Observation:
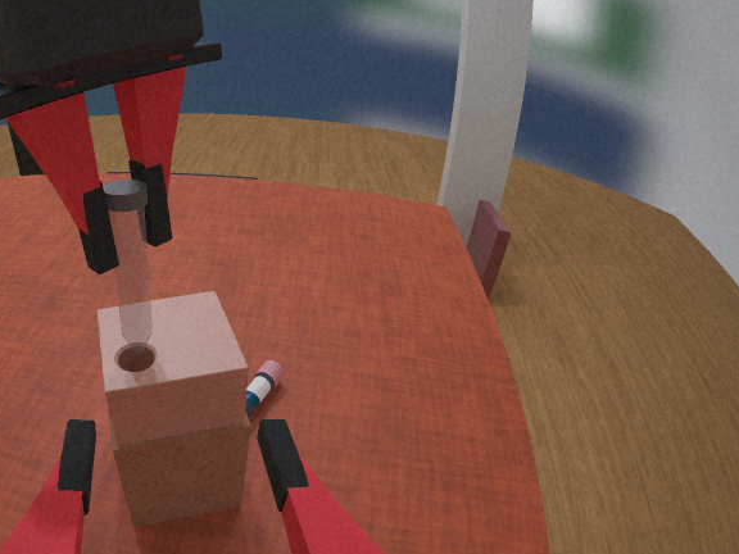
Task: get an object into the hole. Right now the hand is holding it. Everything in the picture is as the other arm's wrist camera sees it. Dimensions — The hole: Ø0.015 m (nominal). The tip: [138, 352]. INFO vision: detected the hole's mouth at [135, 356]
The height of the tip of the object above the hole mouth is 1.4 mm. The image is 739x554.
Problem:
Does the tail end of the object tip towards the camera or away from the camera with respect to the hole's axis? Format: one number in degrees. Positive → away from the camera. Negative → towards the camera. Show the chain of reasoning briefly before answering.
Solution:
If it were straight, the object would be seen about 48° from end-on
It's seen about 49° from end-on
Its tail end leans 49 - 48 = 1° away from the camera, so its tip points towards the camera
=> 1

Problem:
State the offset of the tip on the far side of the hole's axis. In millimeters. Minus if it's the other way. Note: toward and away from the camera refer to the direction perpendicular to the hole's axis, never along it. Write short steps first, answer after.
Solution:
Tip at [138, 352], hole at [135, 356]
Gap along the axis ≈ 1.4 mm
Pushed straight in, it lands at [139, 354]
Its miss has a component of 1.4 px away from the camera
Scale that way ≈ 1.69 px/mm
Offset = 1.4 / 1.69 = 0.8 mm
=> 0.8
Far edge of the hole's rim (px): [134, 344]
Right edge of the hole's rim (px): [154, 353]
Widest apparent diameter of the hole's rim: 38 px
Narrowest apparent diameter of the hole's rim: 25 px
